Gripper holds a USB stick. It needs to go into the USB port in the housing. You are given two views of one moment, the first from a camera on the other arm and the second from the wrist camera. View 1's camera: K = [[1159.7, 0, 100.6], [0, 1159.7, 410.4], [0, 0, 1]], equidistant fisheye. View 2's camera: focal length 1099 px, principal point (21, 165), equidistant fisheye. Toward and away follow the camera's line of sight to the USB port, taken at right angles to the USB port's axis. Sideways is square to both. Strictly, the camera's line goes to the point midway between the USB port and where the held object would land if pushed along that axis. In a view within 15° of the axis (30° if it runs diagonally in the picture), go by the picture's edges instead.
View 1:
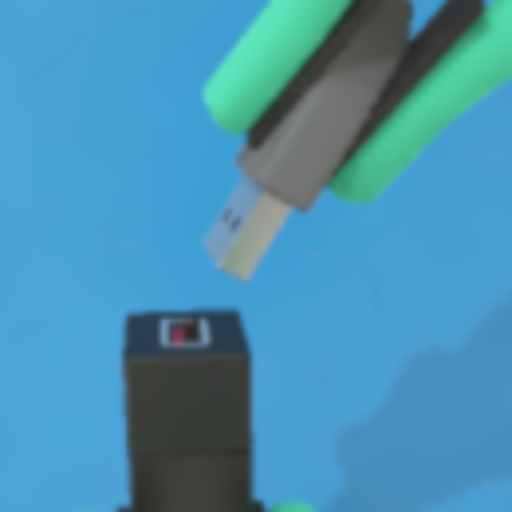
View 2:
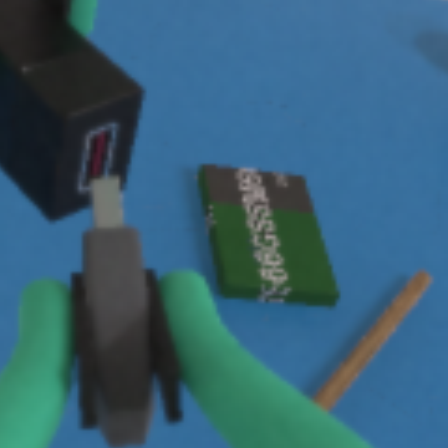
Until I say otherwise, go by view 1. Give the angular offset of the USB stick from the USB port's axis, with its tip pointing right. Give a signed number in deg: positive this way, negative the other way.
-33
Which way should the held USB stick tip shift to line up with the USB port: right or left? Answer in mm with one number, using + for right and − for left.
-5.6
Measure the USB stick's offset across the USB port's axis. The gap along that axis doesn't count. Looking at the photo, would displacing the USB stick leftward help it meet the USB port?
Yes
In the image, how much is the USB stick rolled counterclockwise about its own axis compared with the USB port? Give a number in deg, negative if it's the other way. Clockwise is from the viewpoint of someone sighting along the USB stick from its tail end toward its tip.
9
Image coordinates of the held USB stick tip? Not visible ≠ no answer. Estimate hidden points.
(223, 262)
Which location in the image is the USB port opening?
(184, 331)
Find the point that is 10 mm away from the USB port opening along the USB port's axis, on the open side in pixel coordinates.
(181, 261)
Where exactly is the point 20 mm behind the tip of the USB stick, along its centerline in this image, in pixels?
(299, 138)
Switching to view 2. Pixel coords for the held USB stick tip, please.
(105, 203)
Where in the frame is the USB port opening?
(97, 157)
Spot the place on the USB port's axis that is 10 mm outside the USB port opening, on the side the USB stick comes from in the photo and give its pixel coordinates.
(133, 193)
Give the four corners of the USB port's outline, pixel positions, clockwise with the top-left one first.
(91, 134), (113, 126), (103, 179), (81, 188)
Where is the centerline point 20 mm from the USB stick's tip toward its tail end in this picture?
(114, 298)
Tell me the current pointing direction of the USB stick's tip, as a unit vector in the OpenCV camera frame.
[-0.02, -0.68, 0.73]
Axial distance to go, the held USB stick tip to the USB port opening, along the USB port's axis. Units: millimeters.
9.5 mm
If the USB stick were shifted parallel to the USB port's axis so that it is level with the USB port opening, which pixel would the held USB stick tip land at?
(70, 168)
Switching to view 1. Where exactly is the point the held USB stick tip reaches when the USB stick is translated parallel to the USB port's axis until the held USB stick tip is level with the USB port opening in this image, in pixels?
(225, 330)
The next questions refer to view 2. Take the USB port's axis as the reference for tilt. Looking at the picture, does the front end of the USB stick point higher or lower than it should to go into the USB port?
higher
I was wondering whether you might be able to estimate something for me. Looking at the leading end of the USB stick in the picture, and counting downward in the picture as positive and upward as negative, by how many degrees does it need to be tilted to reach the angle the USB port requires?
+26°
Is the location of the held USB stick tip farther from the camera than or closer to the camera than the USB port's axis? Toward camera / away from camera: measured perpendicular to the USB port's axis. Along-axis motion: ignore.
closer
